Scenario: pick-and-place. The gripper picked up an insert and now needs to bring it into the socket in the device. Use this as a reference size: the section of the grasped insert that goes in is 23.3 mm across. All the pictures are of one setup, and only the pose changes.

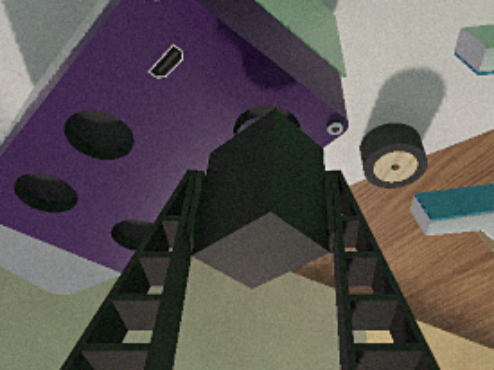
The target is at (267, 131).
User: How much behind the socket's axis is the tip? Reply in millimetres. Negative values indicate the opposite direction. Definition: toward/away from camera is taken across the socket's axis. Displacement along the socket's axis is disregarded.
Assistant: -6.4

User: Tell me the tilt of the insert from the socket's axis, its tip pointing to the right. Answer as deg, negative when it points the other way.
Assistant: 1.7
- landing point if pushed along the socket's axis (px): (267, 119)
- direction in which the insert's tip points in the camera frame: [0.00, -0.69, 0.72]

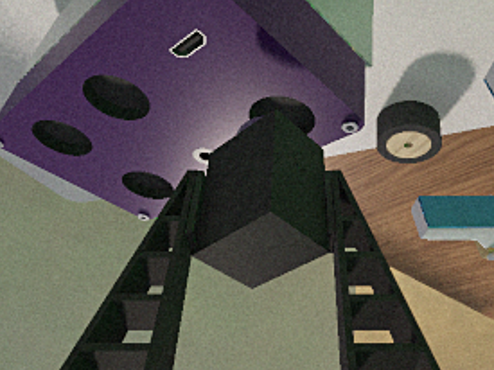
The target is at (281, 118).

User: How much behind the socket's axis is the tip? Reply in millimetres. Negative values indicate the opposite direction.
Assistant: -4.0

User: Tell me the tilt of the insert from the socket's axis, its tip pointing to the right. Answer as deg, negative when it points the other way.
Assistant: -4.8
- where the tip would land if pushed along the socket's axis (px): (272, 110)
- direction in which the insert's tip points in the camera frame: [0.00, -0.69, 0.72]

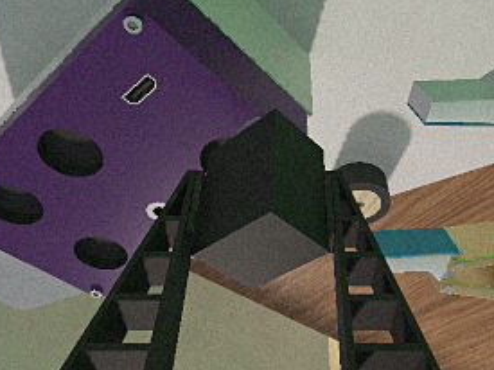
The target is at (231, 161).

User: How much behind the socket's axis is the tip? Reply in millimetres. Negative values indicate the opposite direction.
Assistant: -23.9

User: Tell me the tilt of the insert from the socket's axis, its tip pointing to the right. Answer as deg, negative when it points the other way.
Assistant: -0.5
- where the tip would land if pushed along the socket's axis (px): (268, 119)
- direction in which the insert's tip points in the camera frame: [0.00, -0.69, 0.72]

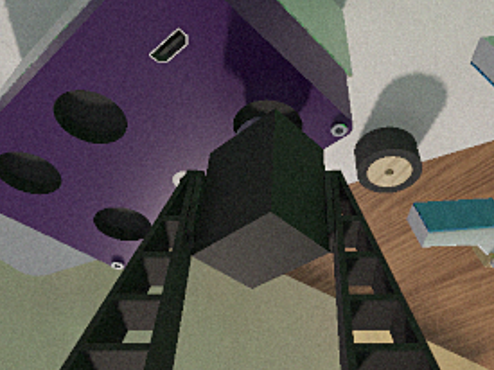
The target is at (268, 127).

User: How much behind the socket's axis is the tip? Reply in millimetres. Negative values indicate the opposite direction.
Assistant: 0.0

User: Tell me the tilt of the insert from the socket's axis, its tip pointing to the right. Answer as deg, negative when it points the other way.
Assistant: 0.0
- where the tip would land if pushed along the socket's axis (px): (268, 127)
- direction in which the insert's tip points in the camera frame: [0.00, -0.69, 0.72]
